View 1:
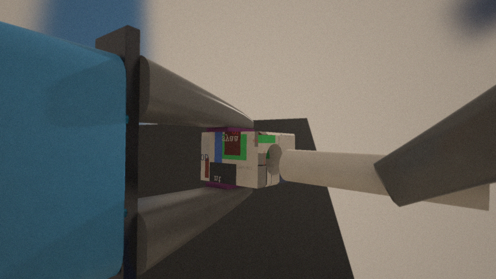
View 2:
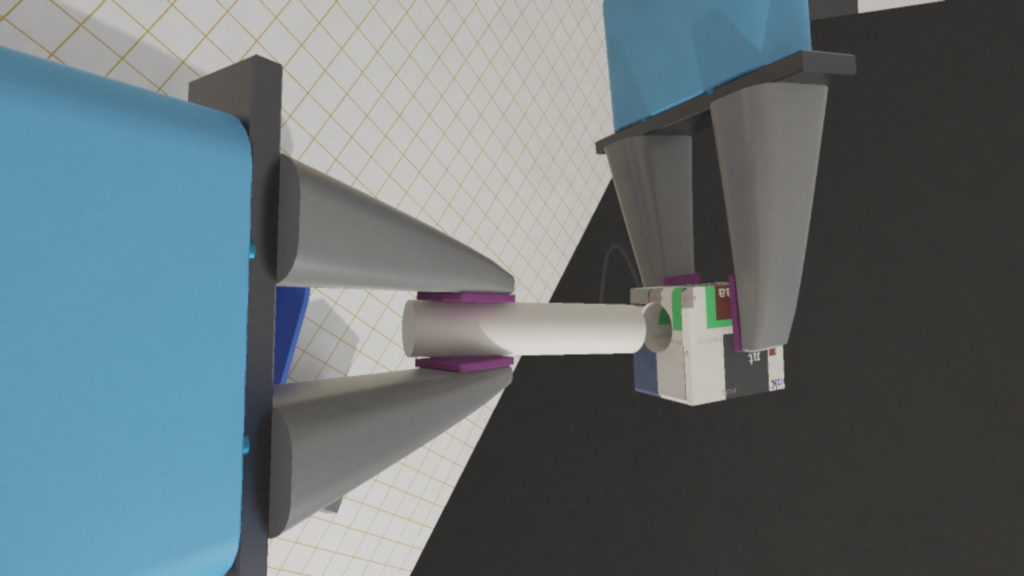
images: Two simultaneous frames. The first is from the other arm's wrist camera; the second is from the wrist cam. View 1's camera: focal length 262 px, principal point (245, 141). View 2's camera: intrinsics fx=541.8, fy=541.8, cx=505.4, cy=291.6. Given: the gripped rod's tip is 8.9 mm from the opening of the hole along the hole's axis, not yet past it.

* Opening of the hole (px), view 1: (274, 159)
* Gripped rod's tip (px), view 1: (288, 165)
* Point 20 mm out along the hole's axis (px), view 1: (307, 161)
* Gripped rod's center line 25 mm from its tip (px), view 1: (332, 169)
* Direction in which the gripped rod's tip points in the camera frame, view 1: [-0.72, -0.02, 0.69]
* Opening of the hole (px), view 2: (654, 327)
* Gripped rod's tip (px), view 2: (630, 328)
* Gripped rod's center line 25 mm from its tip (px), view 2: (569, 328)
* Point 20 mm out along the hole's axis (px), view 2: (608, 332)
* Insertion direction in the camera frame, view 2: [0.91, -0.06, 0.42]
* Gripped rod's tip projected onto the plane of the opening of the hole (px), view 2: (650, 326)
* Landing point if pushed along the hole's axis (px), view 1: (274, 163)
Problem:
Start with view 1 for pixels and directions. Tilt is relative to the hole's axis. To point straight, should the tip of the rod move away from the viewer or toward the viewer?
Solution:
toward
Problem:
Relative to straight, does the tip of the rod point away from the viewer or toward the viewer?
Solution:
away
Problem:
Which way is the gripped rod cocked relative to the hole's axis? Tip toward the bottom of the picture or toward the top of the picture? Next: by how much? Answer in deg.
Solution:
1.1° up
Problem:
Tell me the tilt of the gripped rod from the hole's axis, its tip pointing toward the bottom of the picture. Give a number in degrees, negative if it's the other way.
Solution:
-1.1
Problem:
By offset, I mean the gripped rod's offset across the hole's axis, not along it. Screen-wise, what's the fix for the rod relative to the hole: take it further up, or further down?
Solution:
Take it further up on the screen.
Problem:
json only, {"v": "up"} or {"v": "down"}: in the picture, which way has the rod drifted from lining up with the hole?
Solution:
{"v": "down"}
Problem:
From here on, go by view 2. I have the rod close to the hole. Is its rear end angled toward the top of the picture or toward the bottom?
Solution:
Top
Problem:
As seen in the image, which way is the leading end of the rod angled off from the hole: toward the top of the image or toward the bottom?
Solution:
bottom
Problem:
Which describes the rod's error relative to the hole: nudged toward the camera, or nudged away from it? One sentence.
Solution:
It's nudged away from the camera.
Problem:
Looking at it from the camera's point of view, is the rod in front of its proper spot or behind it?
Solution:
behind
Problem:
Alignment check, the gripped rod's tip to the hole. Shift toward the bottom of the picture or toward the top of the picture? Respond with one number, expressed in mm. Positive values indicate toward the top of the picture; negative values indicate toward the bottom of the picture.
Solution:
-0.5
